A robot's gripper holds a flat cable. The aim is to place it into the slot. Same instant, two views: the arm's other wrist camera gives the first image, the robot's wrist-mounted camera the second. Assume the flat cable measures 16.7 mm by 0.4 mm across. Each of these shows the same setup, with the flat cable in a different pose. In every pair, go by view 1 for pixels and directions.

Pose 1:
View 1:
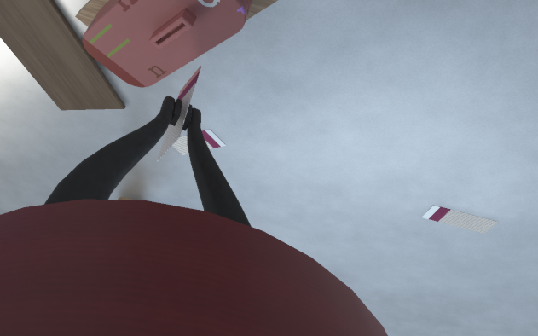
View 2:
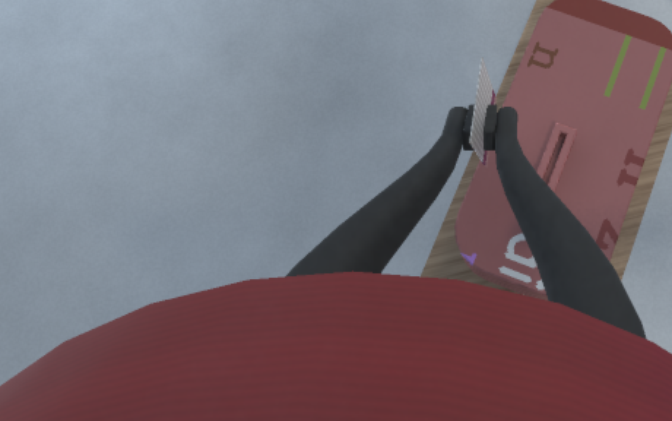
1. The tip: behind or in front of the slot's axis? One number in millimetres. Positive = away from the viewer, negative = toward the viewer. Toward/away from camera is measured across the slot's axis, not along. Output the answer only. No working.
5
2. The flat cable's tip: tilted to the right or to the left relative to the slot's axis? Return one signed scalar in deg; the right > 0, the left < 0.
-2
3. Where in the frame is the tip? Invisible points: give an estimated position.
(190, 78)
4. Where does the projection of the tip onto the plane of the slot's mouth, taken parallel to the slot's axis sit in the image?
(198, 57)
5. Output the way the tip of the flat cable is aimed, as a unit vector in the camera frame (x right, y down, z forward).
[0.18, -0.69, 0.70]
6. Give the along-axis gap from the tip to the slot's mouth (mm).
12 mm

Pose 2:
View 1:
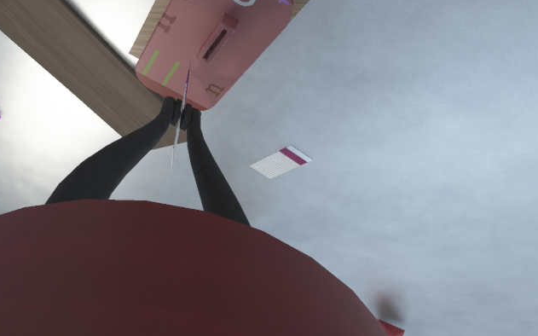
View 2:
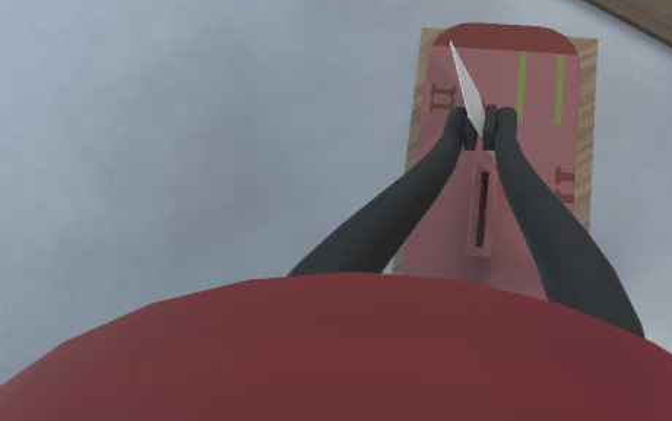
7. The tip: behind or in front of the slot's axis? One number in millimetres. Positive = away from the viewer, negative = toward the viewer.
14
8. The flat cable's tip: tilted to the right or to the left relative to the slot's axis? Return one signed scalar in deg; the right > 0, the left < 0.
-9
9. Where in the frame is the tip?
(189, 74)
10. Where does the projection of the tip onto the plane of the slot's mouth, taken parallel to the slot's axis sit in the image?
(193, 64)
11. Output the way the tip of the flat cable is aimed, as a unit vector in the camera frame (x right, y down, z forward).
[0.14, -0.83, 0.54]
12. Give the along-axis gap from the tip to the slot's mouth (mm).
6 mm

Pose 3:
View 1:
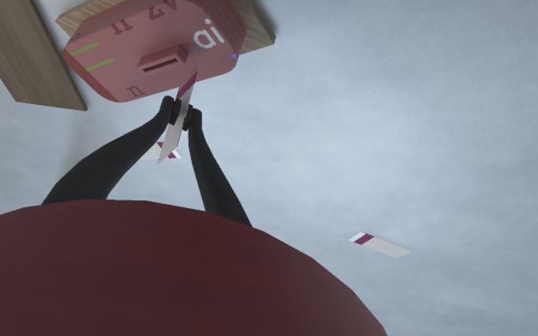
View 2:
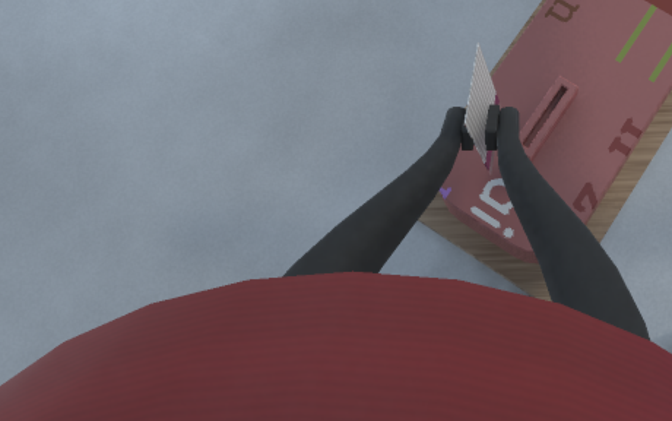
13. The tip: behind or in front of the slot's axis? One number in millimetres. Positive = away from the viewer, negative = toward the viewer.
-7
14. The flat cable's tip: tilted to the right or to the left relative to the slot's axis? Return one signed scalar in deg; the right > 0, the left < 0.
-5
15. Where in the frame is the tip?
(189, 75)
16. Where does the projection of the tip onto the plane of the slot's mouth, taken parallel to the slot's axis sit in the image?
(192, 68)
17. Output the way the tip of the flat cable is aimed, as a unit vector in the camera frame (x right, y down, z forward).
[0.18, -0.79, 0.59]
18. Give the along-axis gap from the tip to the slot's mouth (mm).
4 mm
